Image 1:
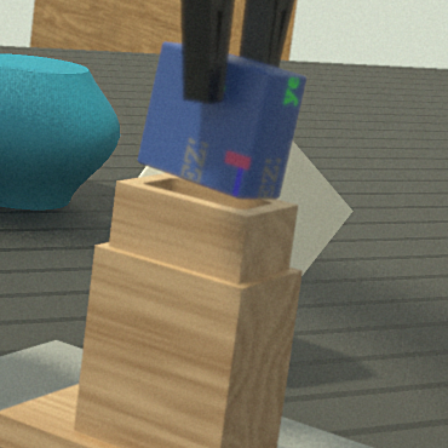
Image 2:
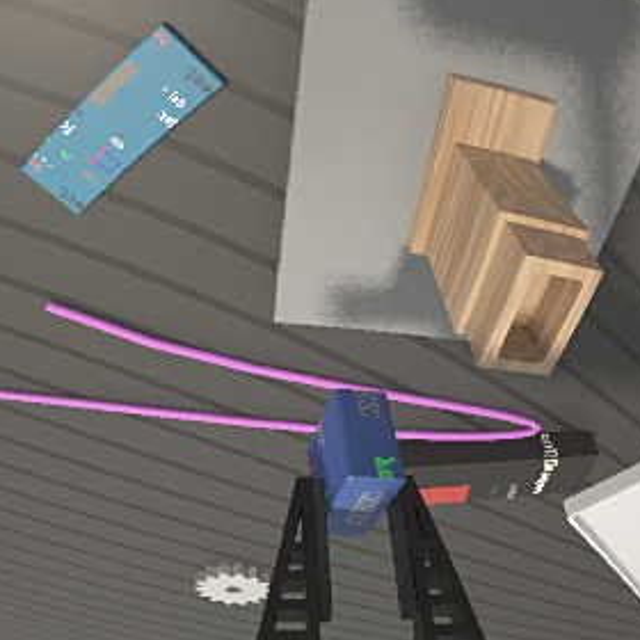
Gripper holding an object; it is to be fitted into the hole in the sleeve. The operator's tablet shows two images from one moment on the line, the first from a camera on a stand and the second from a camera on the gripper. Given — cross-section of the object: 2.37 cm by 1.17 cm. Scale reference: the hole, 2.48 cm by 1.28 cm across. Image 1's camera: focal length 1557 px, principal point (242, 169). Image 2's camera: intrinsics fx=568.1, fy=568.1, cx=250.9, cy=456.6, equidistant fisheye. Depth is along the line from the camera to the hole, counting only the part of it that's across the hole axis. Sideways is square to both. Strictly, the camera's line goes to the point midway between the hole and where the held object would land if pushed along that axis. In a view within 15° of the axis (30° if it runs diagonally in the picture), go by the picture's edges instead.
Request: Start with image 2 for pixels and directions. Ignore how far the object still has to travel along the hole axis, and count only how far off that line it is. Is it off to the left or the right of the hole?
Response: left
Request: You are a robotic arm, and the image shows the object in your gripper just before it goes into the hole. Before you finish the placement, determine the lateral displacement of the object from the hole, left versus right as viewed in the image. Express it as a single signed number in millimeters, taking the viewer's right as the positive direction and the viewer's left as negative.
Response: -47.8 mm
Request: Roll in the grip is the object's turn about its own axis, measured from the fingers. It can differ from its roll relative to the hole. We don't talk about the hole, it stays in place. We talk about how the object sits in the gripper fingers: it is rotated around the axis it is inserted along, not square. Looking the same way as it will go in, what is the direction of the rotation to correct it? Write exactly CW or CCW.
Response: CCW
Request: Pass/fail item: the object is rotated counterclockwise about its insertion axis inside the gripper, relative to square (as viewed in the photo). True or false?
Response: False
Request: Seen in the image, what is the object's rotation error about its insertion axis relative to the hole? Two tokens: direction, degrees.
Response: clockwise 6
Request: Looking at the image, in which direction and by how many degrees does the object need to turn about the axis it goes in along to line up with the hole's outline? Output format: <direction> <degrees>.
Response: counterclockwise 6
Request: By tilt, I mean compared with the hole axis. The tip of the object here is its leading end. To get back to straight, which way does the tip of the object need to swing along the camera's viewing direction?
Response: Away from the camera
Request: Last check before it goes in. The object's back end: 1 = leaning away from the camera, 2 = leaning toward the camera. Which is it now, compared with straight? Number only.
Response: 1
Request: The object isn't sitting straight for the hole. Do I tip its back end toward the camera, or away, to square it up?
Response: Toward
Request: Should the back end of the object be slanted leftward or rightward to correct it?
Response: It should be slanted leftward.
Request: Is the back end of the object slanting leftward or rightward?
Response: It slants rightward.
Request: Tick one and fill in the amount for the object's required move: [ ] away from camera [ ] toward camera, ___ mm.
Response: Toward camera, 2.5 mm
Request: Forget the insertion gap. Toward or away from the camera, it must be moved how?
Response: Toward the camera
